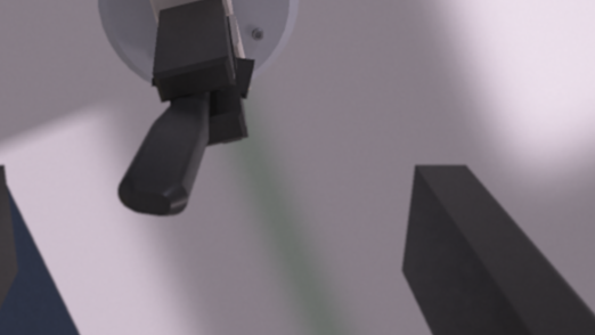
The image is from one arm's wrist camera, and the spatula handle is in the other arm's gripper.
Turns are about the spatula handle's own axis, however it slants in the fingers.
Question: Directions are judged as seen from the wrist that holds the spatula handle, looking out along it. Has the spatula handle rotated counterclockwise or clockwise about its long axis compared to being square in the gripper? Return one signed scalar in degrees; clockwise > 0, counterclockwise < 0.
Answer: -19
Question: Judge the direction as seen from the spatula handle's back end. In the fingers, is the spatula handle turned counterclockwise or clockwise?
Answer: counterclockwise
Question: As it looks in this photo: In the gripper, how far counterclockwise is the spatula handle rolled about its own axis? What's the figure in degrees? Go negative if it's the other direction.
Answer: -19
